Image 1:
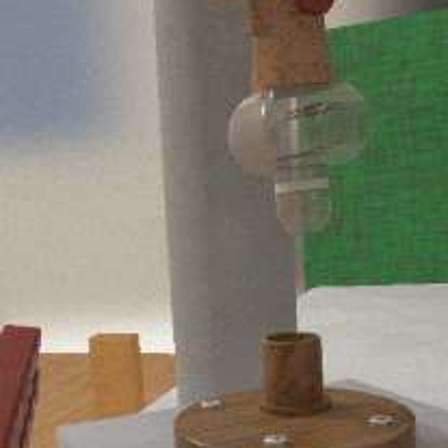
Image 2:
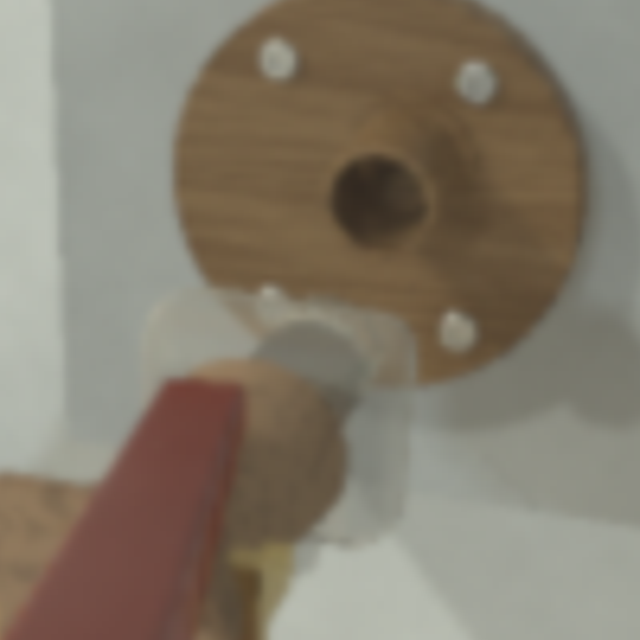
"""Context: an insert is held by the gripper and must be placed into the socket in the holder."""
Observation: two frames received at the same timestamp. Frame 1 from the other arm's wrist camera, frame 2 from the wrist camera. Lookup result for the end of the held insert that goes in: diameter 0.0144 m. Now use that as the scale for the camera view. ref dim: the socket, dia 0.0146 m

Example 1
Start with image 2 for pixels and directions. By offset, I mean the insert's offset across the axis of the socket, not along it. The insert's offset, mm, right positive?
1.6 mm
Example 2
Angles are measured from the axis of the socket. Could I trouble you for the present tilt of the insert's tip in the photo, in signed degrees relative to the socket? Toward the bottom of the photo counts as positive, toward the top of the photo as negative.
+3°
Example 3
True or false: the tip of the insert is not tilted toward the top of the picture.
True
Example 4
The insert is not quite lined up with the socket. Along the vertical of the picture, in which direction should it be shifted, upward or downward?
Upward
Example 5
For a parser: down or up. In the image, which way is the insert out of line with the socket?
down
